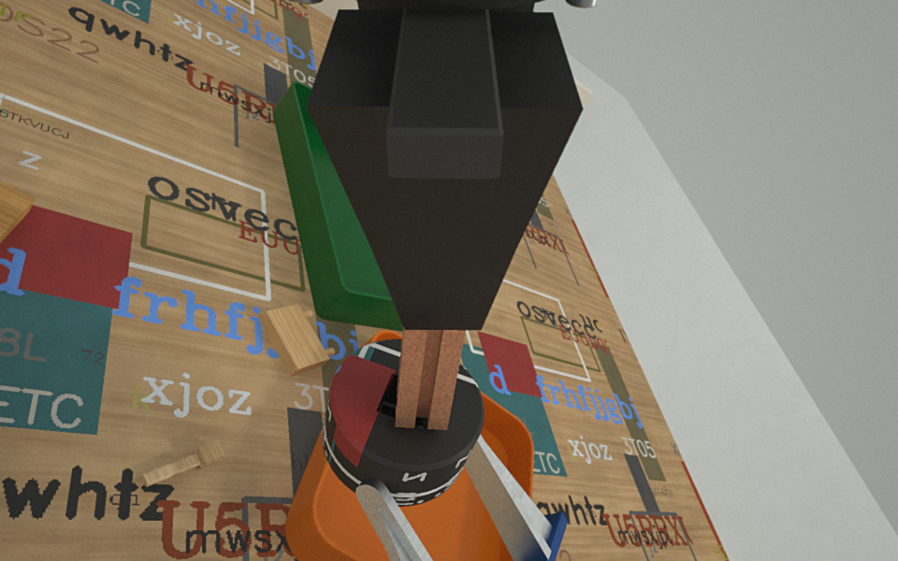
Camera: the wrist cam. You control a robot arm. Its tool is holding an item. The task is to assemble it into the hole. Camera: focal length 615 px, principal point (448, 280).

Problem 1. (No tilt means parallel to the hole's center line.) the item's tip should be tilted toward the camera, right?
no
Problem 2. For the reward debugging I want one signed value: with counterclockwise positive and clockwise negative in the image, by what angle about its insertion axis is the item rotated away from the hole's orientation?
14°
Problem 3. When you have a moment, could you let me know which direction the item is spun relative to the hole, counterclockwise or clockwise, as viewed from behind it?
Counterclockwise
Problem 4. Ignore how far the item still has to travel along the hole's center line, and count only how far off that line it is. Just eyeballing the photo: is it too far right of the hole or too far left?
It's too far right.
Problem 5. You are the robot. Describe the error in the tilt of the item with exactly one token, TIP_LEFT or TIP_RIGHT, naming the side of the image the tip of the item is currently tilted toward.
TIP_RIGHT
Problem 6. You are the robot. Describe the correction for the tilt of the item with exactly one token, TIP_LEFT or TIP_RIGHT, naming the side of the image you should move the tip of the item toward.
TIP_LEFT
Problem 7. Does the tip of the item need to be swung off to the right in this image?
No.
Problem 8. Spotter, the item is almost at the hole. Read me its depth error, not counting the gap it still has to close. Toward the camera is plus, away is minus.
+3 mm
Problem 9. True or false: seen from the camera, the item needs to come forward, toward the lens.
False
